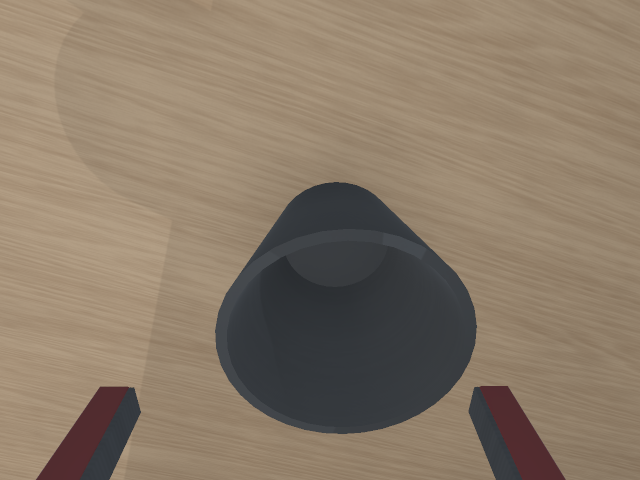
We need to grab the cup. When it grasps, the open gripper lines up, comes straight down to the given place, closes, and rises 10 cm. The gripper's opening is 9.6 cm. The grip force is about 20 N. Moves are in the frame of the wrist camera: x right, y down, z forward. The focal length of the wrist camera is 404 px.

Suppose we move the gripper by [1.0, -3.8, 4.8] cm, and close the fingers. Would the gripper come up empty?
No.
